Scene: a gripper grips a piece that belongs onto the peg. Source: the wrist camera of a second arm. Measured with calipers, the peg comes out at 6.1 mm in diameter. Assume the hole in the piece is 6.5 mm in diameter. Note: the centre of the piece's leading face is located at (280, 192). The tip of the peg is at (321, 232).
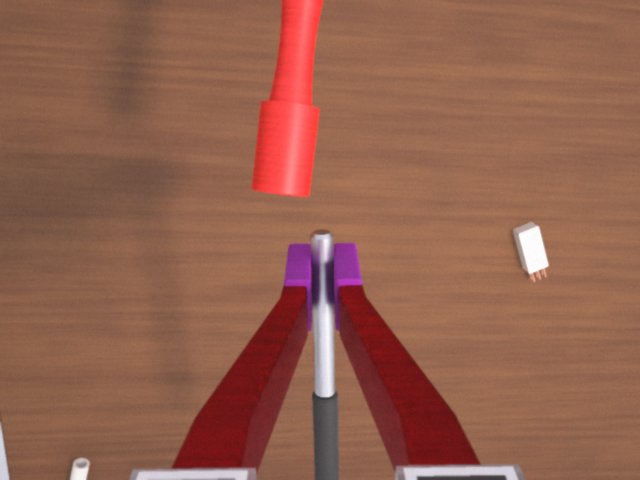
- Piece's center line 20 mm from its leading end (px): (289, 115)
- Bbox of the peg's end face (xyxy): [313, 229, 330, 235]
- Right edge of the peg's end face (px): (329, 231)
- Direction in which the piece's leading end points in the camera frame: [-0.12, 0.99, 0.12]
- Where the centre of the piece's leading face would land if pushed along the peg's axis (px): (281, 223)
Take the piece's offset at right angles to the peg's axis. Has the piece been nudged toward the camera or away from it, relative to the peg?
Away from it
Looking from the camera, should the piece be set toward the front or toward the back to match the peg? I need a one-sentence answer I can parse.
It should be set toward the front.
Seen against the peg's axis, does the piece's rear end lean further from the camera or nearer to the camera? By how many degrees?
14° further
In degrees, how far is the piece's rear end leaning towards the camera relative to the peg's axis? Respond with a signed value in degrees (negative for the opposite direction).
-14
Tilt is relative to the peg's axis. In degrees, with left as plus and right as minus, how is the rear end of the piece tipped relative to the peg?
-9°
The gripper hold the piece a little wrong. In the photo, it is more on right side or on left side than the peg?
Left side
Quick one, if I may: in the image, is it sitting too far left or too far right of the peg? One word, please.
left
